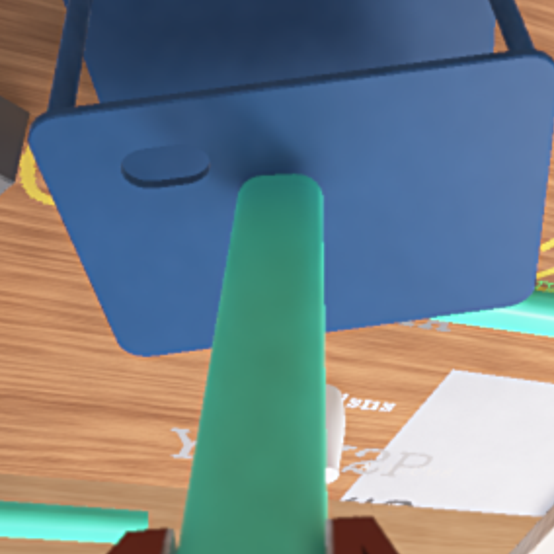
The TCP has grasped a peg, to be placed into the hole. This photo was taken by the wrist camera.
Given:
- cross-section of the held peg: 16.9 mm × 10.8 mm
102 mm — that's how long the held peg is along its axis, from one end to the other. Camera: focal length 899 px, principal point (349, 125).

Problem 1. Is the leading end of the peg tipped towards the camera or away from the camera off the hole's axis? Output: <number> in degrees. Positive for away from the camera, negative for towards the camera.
20
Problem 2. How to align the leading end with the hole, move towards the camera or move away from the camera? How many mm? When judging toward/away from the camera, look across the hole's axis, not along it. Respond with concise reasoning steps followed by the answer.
Leading end at (280, 199), hole at (165, 167)
Gap along the axis ≈ 3.8 mm
Pushed straight in, it lands at (279, 185)
Its miss has a component of 20.6 px away from the camera
Scale that way ≈ 3.5 px/mm
Offset = 20.6 / 3.5 = 5.9 mm
Answer: Towards, 5.9 mm
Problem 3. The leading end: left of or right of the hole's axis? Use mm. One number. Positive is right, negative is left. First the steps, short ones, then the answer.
Leading end at (280, 199), hole at (165, 167)
Gap along the axis ≈ 3.8 mm
Pushed straight in, it lands at (279, 185)
Its miss has a component of 113.1 px right
Scale that way ≈ 5.1 px/mm
Offset = 113.1 / 5.1 = 22.2 mm
Answer: 22.2
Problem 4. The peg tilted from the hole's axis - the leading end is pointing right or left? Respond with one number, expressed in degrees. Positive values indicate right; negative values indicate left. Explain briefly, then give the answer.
Leading end at (280, 199)
50 mm back along its center line: (268, 357)
If it were straight, that would be at (298, 432)
The difference has a component of 32.6 px left
At about 6.53 px/mm, that's 32.6 / 6.53 = 5.0 mm
Its rear end leans asin(5.0 / 50) = 6° that way, so its leading end points right
Answer: 6
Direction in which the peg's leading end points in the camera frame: [-0.04, -0.39, 0.92]
